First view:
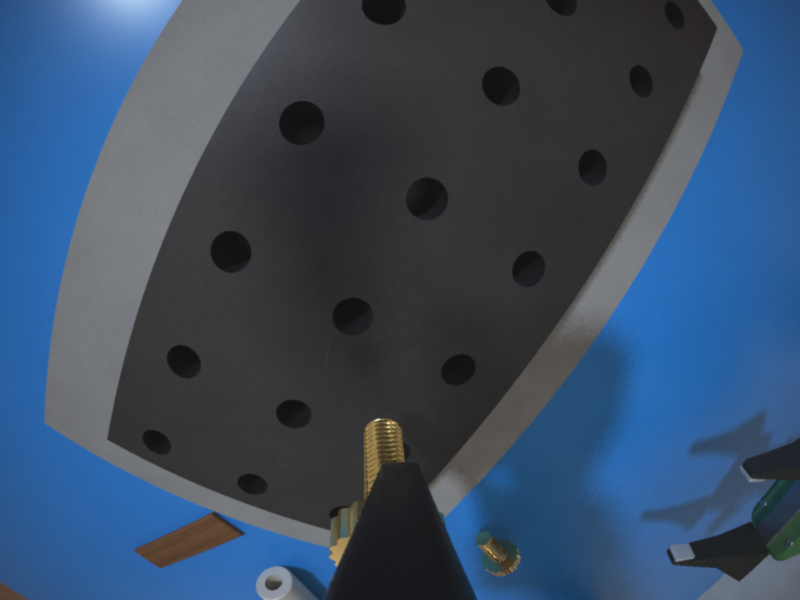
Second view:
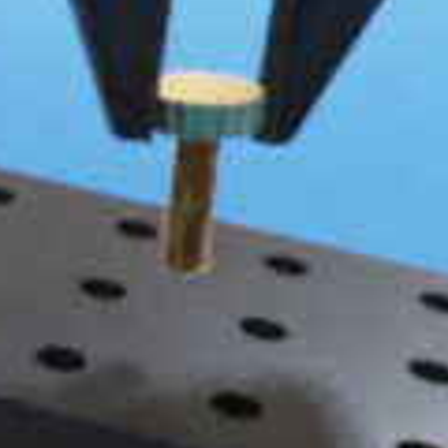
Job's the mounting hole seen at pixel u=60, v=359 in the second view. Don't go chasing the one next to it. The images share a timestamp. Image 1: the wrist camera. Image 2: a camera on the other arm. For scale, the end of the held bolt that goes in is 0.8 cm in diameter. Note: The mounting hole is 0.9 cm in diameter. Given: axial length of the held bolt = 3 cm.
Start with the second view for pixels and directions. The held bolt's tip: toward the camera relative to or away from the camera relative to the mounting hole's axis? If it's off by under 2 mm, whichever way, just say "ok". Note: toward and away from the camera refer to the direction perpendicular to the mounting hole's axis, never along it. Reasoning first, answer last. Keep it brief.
The second view: tip at [183, 268], mounting hole at [60, 359]
The first view: tip at [382, 430], mounting hole at [394, 453]
Let g be the gap along the axis, d the offset away from the second view's camera, and s the offset to the right in the second view
s ≈ 16.8 mm
In the second view it looks 18.5 mm out along the axis: 0.88 g + 0.47 d - 0.02 s = 18.5
In the first view it looks -1.3 mm across the axis (right is positive): -0.82 d + 0.57 s = -1.3
Solving: g = 14.3 mm, d = 13.3 mm
So: away
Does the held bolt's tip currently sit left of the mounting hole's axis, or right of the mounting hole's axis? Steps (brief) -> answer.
Tip at [183, 268], mounting hole at [60, 359]
Gap along the axis ≈ 14.3 mm
Pushed straight in, it lands at [165, 343]
Its miss has a component of 98.7 px right
Scale that way ≈ 5.89 px/mm
Offset = 98.7 / 5.89 = 16.8 mm
So: right
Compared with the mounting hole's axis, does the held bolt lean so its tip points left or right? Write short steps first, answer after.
Tip at [183, 268]
30 mm back along its center line: [203, 88]
If it were straight, that would be at [225, 94]
The difference has a component of 21.8 px left
At about 6.45 px/mm, that's 21.8 / 6.45 = 3.4 mm
Its back end leans asin(3.4 / 30) = 7° that way, so its tip points right
So: right
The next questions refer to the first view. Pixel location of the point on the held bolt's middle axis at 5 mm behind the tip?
[383, 447]
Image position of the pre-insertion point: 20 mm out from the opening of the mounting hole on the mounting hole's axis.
[408, 508]
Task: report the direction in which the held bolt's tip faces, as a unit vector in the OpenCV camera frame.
[-0.07, -0.42, 0.91]
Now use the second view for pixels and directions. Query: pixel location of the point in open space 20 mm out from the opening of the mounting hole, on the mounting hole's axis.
[81, 250]
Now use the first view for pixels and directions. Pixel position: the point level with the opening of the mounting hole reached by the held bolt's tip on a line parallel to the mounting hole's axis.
[375, 393]
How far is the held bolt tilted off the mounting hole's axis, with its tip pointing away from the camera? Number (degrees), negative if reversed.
-3
